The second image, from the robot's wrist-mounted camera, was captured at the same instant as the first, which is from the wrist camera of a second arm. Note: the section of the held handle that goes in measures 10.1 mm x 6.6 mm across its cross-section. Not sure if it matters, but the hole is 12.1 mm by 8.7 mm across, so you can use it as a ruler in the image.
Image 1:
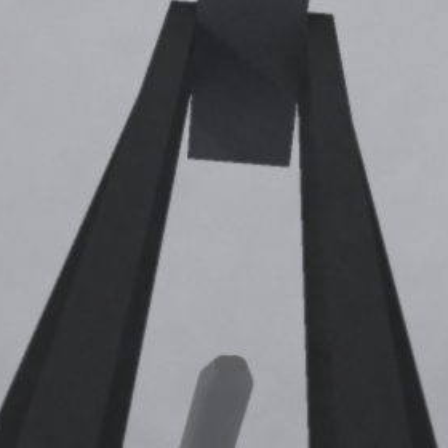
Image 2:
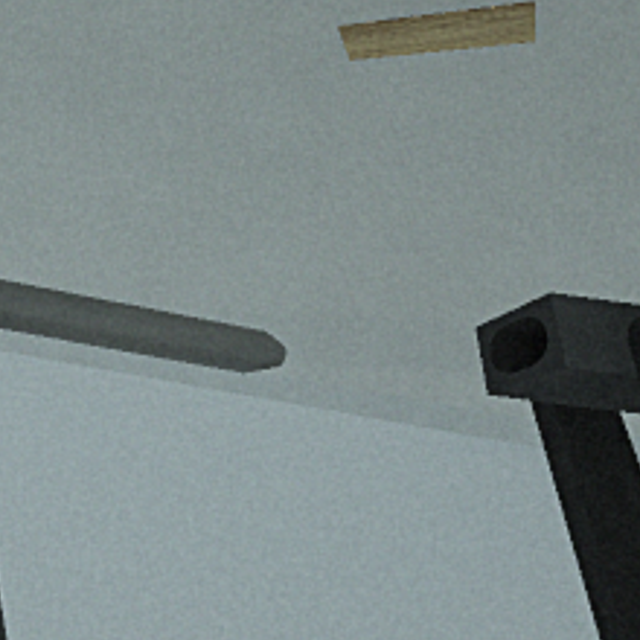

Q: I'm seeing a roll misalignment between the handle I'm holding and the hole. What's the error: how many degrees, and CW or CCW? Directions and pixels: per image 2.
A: 10° CW
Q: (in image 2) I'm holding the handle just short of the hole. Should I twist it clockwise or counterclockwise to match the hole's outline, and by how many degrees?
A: Counterclockwise, 10 degrees.
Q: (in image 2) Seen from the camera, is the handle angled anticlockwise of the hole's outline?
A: No
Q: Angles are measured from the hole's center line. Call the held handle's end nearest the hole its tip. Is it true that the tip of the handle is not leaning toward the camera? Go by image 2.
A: Yes
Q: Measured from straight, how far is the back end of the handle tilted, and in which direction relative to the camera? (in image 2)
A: 7°, toward the camera
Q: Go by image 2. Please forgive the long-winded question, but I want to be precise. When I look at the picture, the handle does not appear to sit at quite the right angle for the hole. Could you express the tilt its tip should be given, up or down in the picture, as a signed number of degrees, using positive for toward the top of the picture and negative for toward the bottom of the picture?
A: +3°
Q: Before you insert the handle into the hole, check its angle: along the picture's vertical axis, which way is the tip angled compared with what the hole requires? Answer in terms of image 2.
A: Down
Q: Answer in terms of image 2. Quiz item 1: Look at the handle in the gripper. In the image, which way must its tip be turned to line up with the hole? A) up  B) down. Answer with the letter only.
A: A
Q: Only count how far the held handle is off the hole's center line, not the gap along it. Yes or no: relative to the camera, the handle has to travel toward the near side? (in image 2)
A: No
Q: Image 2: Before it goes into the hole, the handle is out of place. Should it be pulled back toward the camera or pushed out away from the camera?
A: Pushed out
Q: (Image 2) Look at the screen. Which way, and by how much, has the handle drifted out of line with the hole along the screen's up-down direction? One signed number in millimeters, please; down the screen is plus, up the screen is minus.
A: +6.9 mm
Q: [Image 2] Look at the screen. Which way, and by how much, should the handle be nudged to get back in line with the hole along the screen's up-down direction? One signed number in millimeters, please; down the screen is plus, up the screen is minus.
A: -6.9 mm
